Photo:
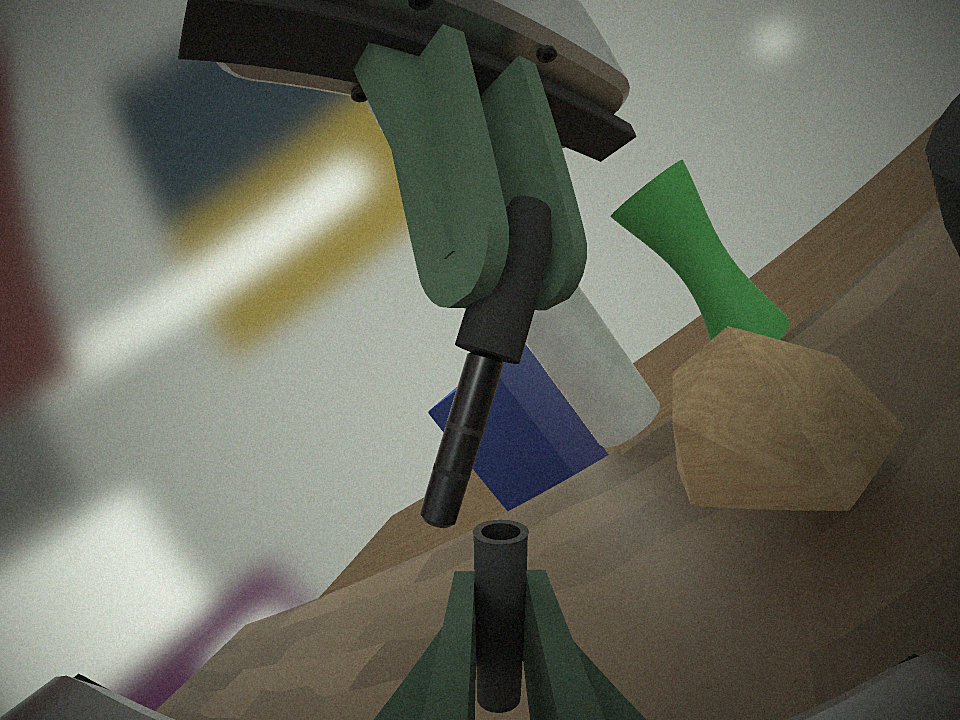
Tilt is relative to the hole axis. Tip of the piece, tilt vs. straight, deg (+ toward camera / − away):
9°
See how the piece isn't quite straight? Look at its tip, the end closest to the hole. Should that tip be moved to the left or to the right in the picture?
Right
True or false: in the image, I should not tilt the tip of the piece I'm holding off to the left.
True
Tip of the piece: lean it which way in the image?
Right
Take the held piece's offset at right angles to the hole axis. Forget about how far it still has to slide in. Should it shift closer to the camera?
No
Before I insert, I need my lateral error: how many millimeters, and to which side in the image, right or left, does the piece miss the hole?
11.2 mm, left
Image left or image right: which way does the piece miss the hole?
Image left
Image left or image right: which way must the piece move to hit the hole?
Image right
